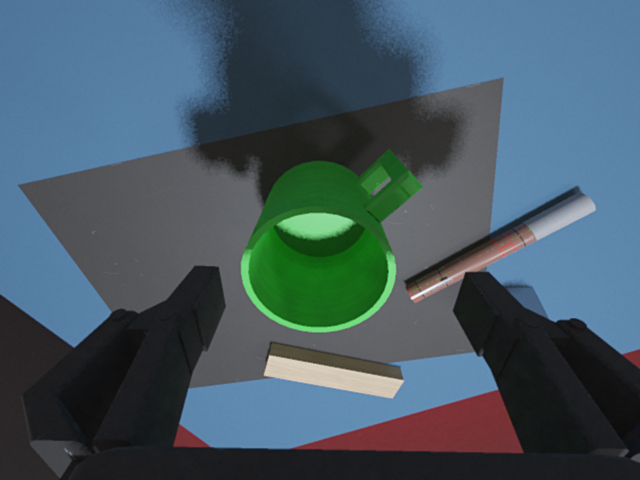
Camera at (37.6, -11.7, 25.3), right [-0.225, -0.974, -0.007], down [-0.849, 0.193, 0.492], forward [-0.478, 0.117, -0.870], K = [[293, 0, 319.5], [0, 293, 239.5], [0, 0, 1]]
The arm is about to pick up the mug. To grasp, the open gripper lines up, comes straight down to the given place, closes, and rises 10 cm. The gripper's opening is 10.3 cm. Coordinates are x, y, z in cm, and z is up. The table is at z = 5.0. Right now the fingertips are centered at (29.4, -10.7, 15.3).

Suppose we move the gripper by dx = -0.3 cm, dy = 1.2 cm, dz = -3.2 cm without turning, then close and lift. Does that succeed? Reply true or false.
true
